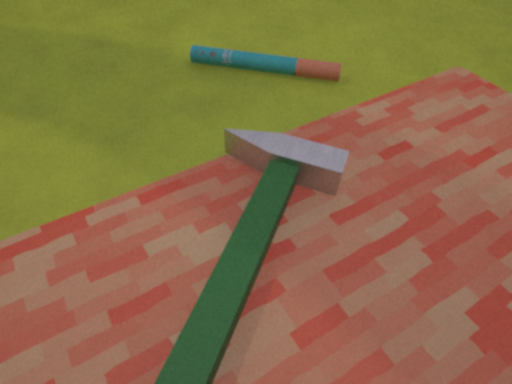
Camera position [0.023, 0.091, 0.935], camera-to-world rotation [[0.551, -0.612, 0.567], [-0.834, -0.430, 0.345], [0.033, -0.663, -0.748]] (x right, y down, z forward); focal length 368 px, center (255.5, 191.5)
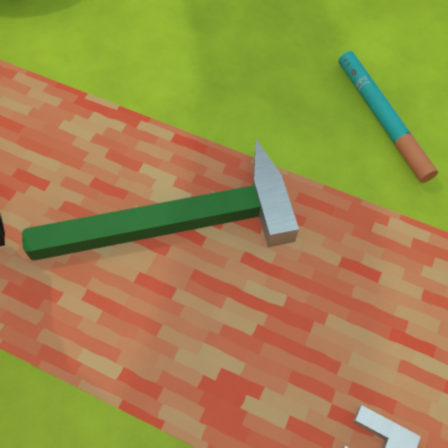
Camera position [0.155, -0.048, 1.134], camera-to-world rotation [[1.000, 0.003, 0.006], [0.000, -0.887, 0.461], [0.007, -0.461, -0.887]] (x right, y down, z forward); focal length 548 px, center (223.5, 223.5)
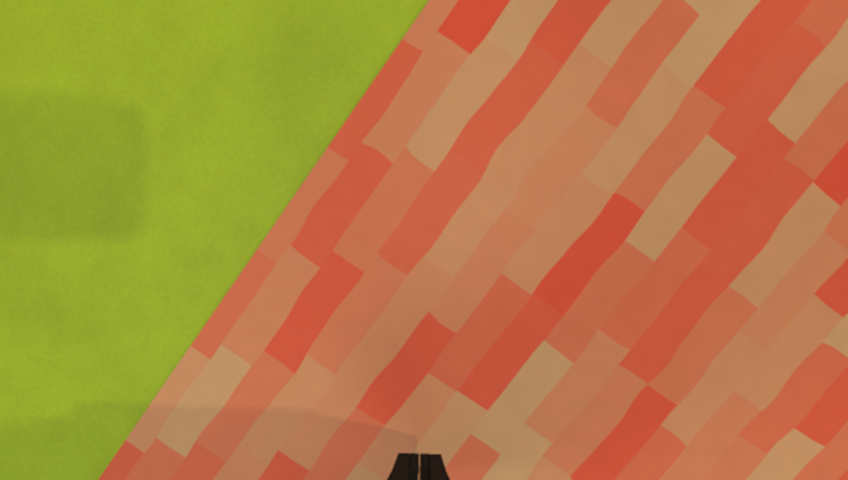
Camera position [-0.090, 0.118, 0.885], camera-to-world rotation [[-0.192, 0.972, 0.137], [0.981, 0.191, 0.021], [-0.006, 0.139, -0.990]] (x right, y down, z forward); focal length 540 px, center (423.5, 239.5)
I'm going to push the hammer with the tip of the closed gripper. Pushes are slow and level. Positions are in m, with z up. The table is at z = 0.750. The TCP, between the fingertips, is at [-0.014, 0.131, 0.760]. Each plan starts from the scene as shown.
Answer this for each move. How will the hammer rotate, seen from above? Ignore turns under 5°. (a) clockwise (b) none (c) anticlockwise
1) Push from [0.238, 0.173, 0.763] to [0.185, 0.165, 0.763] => b
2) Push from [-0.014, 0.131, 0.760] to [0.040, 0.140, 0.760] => b
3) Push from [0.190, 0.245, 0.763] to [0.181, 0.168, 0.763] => c
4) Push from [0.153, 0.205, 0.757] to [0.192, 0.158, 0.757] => b
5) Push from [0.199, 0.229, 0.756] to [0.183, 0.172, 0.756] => c
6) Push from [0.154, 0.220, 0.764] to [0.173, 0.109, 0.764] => c
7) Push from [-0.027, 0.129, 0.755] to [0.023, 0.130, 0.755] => b
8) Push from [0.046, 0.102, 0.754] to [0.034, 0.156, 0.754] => a
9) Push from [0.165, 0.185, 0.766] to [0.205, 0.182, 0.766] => a
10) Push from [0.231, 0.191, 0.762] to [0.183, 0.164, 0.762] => b
